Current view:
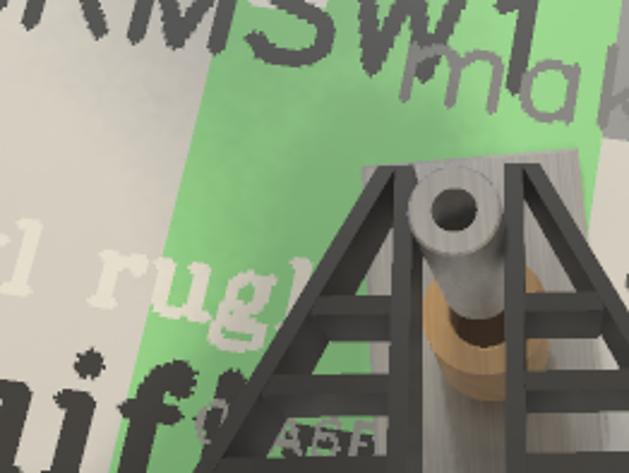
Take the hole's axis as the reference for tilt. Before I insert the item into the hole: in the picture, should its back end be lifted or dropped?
Lifted
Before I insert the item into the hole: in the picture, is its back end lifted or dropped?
Dropped
